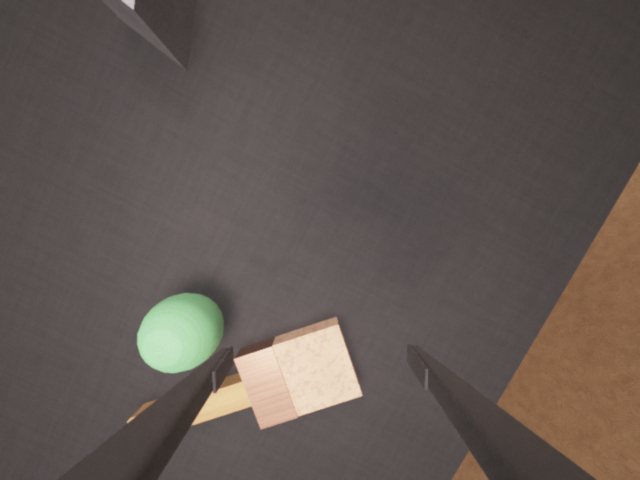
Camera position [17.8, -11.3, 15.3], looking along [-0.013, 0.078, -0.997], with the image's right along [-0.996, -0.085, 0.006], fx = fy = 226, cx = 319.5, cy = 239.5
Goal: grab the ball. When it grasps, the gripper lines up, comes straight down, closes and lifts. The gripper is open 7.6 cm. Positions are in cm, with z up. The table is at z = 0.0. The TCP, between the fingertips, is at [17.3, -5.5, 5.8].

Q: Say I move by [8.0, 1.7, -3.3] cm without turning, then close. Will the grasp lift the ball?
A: Yes.
